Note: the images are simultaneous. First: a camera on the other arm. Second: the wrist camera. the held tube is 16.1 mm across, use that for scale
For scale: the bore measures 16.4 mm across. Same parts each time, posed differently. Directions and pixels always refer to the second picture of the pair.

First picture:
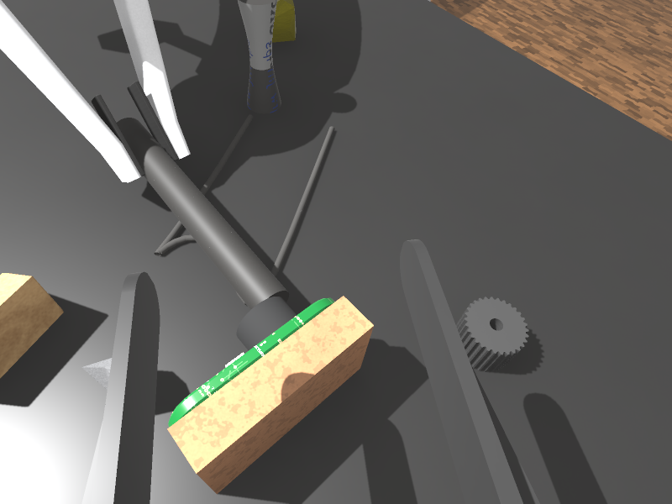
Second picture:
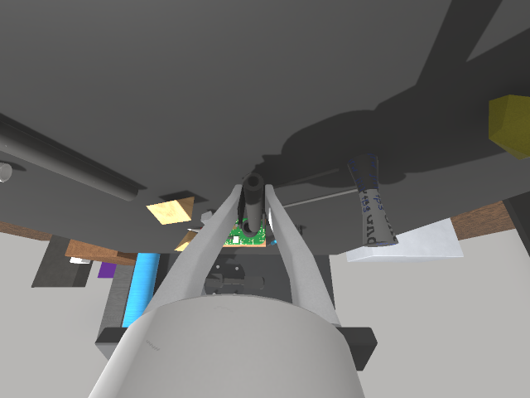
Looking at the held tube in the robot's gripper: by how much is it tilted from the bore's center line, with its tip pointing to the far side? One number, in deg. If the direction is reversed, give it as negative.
+1
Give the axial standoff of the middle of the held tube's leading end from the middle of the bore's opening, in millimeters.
1.3 mm

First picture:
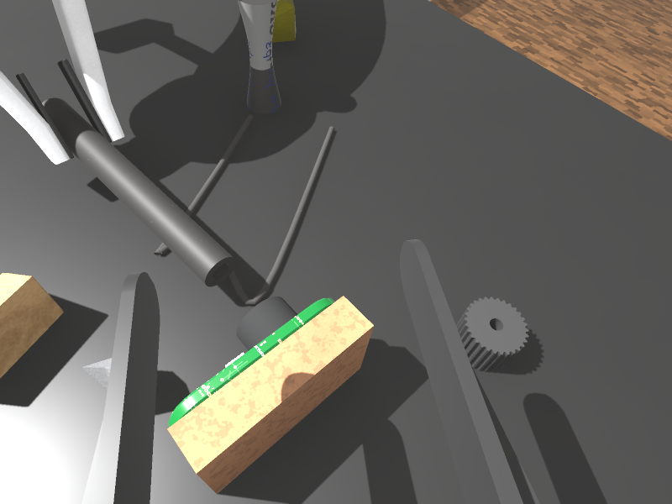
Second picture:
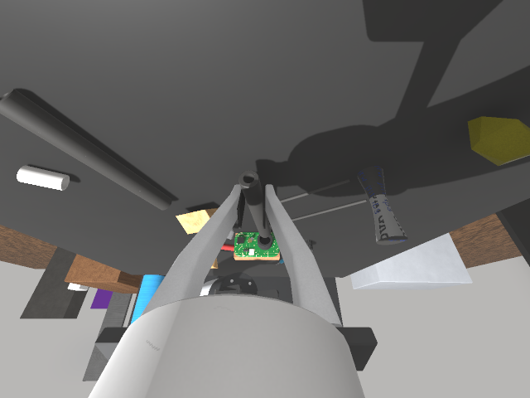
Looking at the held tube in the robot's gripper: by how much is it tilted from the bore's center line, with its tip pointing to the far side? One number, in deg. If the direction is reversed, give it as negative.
+3
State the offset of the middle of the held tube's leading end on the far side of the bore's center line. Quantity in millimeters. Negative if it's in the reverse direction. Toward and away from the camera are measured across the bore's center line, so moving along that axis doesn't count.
+0.1
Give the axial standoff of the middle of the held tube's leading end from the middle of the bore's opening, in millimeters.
28.1 mm
